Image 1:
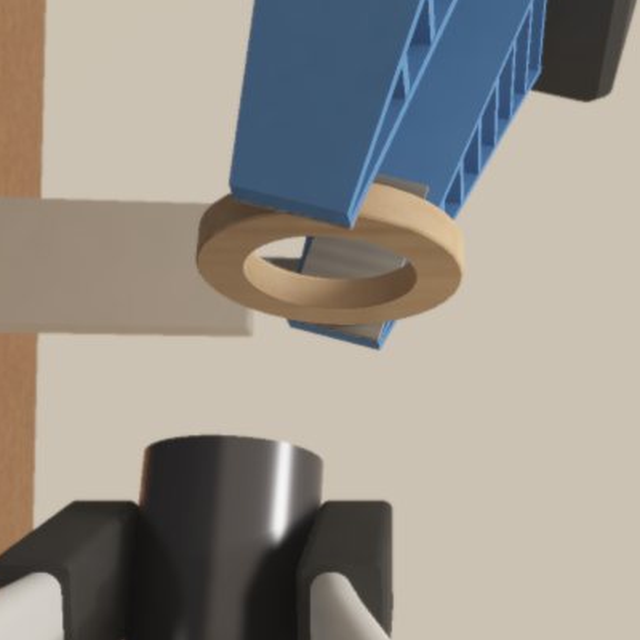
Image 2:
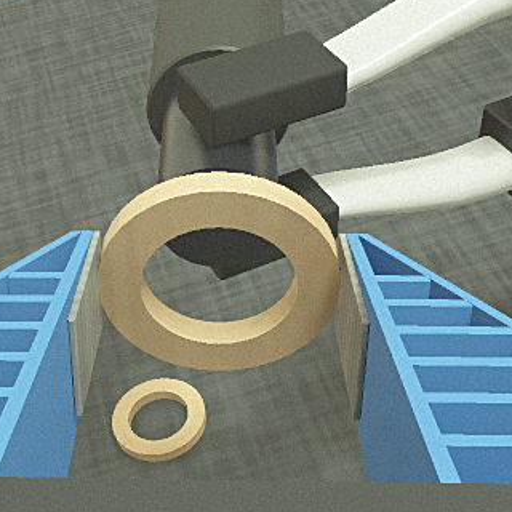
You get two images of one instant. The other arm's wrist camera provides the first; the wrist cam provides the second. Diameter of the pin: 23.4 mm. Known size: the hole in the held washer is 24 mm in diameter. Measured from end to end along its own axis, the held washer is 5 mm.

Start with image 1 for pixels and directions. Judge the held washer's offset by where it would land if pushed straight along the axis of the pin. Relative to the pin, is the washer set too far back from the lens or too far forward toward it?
Too far forward toward the lens, 2.5 mm.
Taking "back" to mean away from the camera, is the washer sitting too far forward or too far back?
too far forward
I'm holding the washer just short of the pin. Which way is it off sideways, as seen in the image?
Right.
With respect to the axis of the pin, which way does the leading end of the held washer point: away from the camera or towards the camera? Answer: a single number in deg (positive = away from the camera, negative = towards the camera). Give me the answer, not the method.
0
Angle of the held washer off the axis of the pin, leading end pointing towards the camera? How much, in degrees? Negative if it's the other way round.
0
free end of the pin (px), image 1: [234, 459]
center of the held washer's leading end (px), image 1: [330, 275]
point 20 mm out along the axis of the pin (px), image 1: [246, 319]
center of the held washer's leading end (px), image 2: [218, 267]
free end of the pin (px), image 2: [217, 219]
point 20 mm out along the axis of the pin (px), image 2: [216, 293]
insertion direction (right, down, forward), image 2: [0.02, -0.68, 0.73]
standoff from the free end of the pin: 26.4 mm
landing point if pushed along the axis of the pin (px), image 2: [220, 168]
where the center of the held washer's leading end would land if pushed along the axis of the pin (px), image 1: [320, 459]
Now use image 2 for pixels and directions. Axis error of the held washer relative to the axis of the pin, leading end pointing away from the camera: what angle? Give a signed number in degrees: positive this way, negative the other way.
0
